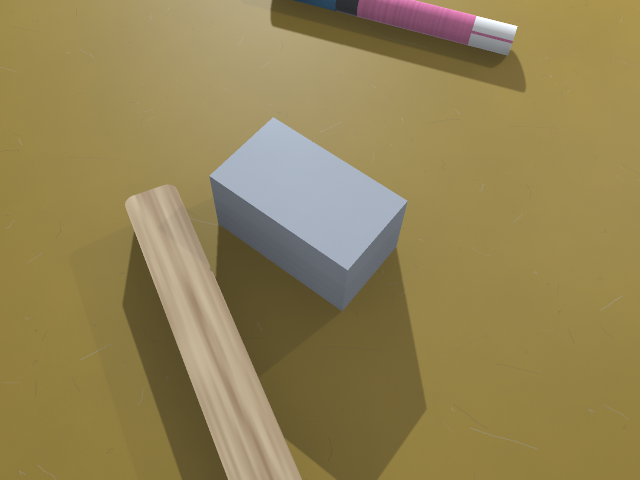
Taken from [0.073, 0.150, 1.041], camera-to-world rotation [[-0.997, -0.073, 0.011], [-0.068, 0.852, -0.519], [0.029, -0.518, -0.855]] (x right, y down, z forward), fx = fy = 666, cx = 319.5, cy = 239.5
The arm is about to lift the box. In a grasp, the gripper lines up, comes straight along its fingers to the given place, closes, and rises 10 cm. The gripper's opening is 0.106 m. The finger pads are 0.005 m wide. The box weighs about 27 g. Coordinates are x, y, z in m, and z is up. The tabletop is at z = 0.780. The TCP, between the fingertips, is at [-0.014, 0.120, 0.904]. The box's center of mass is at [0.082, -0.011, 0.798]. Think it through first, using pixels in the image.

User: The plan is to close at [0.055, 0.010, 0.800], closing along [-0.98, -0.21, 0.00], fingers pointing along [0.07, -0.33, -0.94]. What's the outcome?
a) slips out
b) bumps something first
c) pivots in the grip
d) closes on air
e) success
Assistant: Open fingertips: [240, 270] and [489, 243]
Their height above the table: 0.020 m
Way in: clear.
The fingers overlap it by 0.019 m from their tips.
They meet a corner or a slope.
That's too steep for friction to hold.
Answer: a
